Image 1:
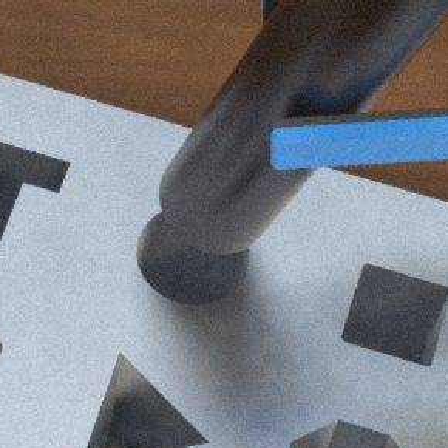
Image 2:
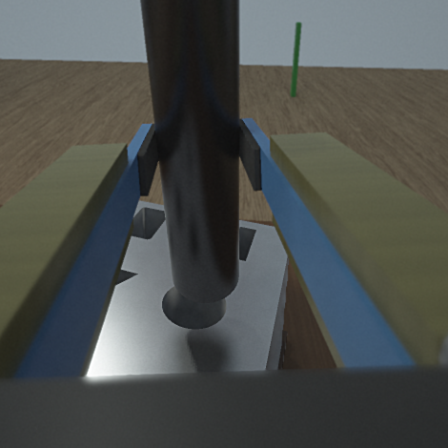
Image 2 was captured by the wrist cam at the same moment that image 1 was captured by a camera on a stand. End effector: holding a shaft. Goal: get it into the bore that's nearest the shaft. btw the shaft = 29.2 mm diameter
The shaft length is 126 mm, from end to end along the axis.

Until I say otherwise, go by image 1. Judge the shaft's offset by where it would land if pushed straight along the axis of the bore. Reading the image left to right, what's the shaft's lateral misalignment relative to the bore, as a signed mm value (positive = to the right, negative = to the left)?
+3.0 mm

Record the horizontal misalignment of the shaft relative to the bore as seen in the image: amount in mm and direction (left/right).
3.0 mm right

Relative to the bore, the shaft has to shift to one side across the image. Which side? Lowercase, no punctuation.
left

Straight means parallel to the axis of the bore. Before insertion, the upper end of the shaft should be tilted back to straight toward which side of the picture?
Left

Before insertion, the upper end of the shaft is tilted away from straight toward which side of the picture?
Right

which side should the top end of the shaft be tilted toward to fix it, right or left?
left

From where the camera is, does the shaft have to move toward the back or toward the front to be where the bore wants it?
front
